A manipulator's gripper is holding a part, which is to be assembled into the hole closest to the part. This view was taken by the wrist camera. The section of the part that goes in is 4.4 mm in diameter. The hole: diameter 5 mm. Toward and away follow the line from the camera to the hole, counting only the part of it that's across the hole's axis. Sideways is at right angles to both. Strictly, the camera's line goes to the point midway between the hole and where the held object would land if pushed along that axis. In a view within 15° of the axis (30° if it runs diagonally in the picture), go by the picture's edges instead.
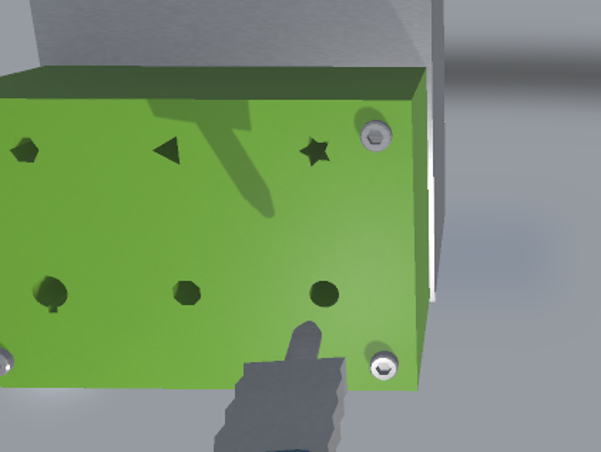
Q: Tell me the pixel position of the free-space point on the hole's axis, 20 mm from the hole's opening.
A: (287, 375)
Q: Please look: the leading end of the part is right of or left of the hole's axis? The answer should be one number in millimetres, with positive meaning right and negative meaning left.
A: 0.0
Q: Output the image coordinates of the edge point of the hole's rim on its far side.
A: (318, 306)
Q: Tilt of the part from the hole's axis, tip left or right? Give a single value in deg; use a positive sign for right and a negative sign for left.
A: -6
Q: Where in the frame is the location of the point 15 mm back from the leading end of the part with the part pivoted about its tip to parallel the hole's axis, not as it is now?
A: (277, 398)
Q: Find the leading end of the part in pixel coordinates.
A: (309, 327)
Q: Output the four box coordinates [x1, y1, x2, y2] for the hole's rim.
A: [309, 280, 339, 307]
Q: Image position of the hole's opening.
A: (324, 294)
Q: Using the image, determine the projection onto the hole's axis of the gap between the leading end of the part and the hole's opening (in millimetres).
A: 9.2
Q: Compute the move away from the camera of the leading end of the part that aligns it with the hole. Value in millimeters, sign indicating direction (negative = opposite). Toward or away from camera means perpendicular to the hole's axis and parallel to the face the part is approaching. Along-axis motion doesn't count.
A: 0.1
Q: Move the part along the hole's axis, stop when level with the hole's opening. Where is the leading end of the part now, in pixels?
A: (324, 293)
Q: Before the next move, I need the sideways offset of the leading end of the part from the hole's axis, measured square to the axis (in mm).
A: 0.1
